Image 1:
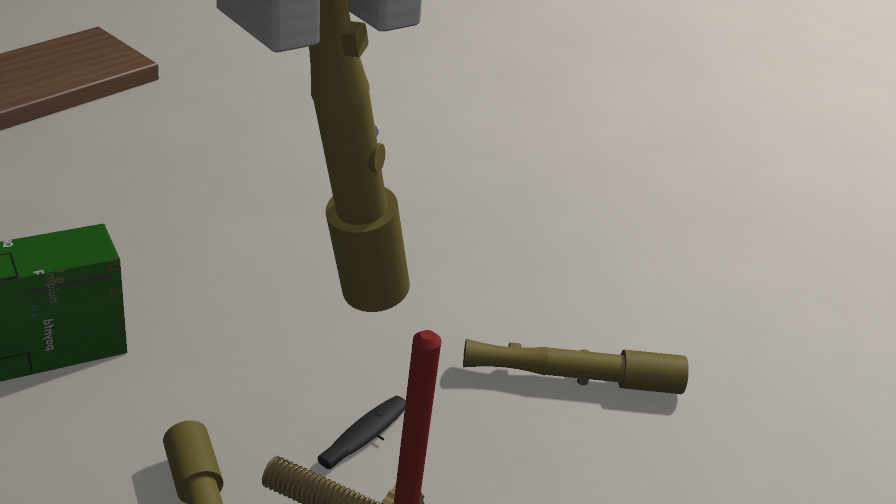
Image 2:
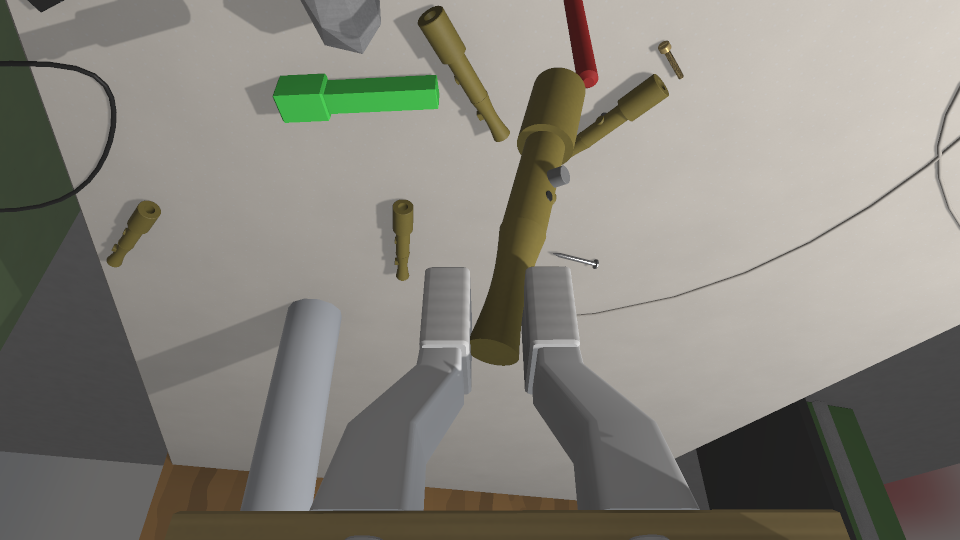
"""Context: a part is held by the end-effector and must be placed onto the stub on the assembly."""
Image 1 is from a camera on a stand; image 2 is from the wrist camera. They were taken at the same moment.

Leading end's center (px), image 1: (376, 288)
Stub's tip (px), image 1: (427, 334)
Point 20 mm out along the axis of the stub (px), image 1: (437, 256)
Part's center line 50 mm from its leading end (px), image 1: (338, 82)
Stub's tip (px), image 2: (588, 82)
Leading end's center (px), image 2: (559, 89)
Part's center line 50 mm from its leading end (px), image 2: (521, 239)
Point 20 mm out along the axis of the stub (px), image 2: (597, 130)
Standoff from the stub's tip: 11.4 mm
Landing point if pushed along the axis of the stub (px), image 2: (555, 63)
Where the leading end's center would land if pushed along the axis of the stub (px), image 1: (372, 332)

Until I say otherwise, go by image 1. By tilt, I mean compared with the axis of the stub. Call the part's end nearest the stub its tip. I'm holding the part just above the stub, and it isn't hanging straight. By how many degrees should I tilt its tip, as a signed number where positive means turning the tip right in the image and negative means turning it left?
-10°

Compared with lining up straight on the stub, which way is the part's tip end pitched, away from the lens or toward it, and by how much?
Away from the lens, 9°

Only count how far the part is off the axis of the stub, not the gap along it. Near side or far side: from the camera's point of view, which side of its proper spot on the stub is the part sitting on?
Near side

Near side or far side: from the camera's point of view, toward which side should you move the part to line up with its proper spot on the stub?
Far side

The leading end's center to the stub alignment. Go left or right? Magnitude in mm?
Right, 11.4 mm

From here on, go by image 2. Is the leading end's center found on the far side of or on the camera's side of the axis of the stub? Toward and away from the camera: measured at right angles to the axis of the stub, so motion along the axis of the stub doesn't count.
Camera's side

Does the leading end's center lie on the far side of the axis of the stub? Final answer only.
No
